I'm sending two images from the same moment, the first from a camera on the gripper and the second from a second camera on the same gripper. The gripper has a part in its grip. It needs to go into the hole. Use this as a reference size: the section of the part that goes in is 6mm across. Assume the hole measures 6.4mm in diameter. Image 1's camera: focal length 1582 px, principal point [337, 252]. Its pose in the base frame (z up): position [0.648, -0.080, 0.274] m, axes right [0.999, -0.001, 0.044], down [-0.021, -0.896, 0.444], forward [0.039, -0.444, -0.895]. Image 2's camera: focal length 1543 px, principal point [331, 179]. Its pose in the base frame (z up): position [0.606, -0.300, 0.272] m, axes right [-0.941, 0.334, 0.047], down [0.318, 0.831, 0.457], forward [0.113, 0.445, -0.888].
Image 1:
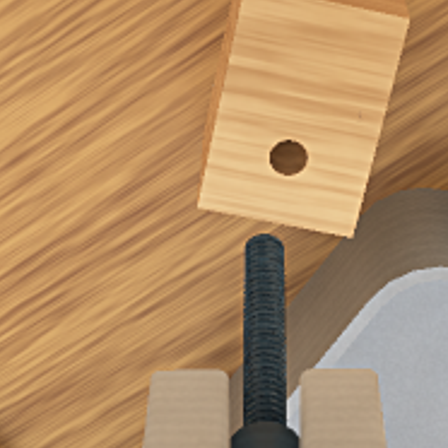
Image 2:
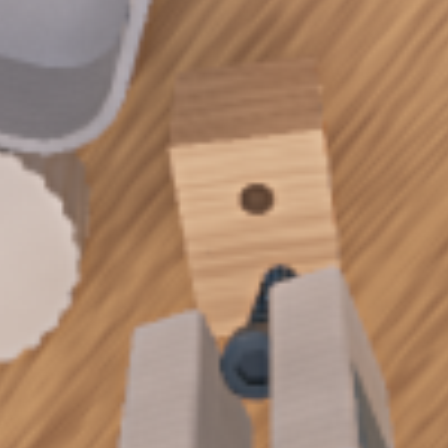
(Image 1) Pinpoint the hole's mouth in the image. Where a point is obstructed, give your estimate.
[288, 157]
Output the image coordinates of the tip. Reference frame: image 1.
[264, 247]
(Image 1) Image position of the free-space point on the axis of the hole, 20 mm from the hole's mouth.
[290, 208]
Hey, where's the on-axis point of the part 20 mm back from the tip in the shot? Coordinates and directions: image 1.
[264, 346]
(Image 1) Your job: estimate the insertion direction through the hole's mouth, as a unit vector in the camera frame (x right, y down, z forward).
[-0.04, -0.44, 0.89]
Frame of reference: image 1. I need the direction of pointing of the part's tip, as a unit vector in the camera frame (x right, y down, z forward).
[-0.04, -0.69, 0.73]
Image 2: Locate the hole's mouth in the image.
[257, 199]
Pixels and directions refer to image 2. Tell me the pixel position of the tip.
[280, 282]
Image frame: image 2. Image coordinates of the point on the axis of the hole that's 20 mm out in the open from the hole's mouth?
[257, 256]
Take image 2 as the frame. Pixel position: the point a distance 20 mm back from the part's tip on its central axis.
[270, 318]
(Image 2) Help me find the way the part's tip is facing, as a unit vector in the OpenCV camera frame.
[0.05, -0.19, 0.98]
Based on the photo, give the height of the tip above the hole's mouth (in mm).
31.7 mm
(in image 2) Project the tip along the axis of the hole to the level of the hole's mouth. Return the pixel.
[277, 188]
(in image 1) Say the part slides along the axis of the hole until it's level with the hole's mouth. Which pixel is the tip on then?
[263, 162]
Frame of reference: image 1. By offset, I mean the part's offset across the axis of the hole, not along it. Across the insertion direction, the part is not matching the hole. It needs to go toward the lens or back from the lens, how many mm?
Toward the lens, 0.7 mm.
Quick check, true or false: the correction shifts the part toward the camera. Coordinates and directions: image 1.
True
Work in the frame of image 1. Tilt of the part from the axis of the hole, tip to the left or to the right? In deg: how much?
0°
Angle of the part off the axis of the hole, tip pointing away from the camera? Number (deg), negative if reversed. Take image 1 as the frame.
-17
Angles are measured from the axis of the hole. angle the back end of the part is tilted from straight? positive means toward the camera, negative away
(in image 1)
-17°
